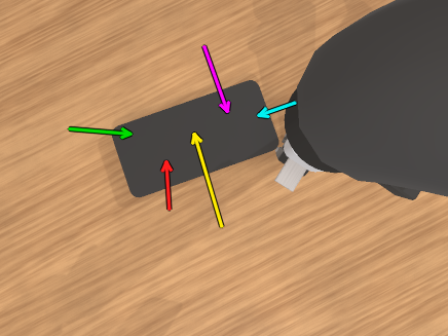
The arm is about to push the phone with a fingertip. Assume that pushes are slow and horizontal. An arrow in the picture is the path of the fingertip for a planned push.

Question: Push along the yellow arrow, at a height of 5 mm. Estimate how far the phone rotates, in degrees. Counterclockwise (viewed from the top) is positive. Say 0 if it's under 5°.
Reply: 0
